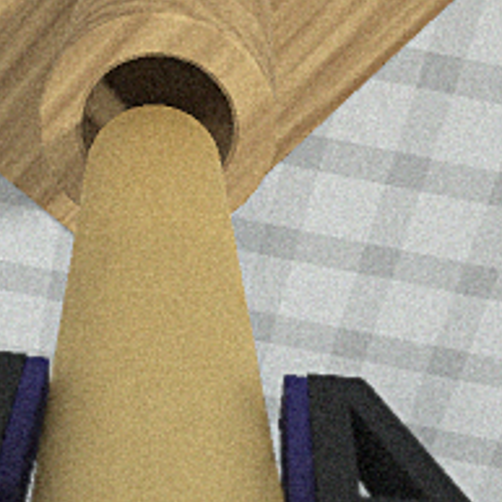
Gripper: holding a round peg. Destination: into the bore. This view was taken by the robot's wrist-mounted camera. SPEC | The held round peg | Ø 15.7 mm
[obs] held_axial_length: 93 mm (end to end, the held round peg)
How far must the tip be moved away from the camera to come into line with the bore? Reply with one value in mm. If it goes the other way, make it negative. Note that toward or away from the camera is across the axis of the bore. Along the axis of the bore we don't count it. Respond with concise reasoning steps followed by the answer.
Tip at (153, 167), bore at (156, 130)
Gap along the axis ≈ 7.5 mm
Pushed straight in, it lands at (157, 141)
Its miss has a component of 10.8 px farther from the camera
Scale that way ≈ 7.52 px/mm
Offset = 10.8 / 7.52 = 1.4 mm
Answer: -1.4
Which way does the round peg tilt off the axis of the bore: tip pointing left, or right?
Left
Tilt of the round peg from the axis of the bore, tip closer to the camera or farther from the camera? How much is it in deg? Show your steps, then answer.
If it were straight, the round peg would be seen about 25° from end-on
It's seen about 17° from end-on
Its rear end leans 25 - 17 = 8° closer to the camera, so its tip points farther from the camera
Answer: Farther, 8°
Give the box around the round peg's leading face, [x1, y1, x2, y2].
[100, 115, 206, 217]
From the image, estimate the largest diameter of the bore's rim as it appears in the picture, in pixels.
153 px
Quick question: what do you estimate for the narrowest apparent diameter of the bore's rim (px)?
141 px
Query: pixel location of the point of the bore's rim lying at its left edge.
(81, 119)
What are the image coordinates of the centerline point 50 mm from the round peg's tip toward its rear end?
(155, 344)
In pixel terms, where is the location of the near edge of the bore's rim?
(168, 58)
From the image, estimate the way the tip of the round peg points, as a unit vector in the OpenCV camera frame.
[0.03, -0.38, 0.93]
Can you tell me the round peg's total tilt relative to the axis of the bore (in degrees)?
9°
